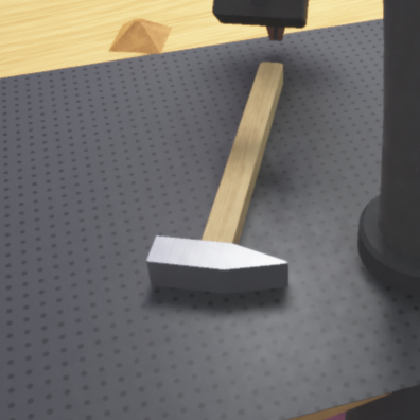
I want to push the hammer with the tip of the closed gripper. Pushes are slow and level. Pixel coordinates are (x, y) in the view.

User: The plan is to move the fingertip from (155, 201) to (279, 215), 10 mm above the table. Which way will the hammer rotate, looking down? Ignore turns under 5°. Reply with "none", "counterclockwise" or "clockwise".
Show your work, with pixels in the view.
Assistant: In the view, it goes mostly right.
The center of mass is at (214, 246).
The push's line passes above the center of mass.
Pushing right, above the center of mass, turns it clockwise.
Answer: clockwise
